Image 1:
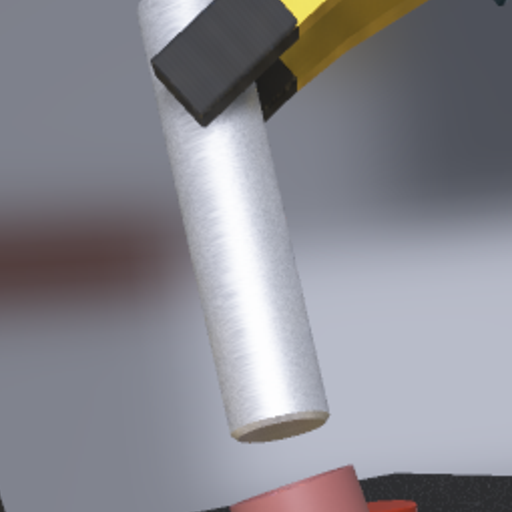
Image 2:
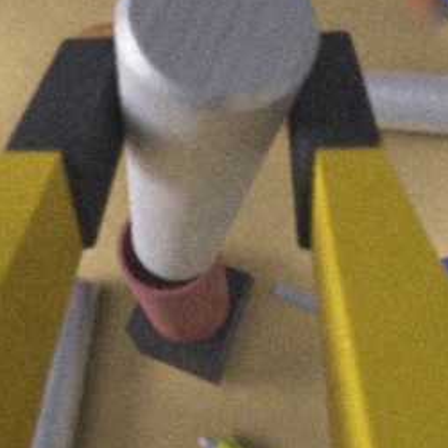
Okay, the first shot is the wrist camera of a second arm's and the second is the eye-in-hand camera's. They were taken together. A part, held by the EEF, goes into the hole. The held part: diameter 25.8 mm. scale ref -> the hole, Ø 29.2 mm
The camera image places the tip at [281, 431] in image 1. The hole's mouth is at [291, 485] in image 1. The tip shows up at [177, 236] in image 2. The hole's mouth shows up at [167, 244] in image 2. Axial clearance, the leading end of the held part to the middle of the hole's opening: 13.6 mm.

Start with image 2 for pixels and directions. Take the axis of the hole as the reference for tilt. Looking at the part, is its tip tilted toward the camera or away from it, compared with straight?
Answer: away
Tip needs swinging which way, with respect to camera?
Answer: Toward the camera.
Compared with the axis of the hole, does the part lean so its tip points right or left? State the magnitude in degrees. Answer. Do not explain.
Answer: 6 degrees left
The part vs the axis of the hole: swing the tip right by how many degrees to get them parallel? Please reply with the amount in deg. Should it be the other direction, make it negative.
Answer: 6
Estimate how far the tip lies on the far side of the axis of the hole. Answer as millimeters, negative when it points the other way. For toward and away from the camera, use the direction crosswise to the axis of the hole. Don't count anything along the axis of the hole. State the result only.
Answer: -4.0
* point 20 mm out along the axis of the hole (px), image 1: [264, 408]
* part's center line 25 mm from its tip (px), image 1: [260, 335]
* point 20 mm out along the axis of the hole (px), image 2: [158, 220]
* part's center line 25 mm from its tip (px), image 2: [182, 212]
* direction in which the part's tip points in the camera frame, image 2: [-0.08, 0.39, 0.92]
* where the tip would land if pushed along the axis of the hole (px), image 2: [182, 251]
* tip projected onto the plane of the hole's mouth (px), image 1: [299, 481]
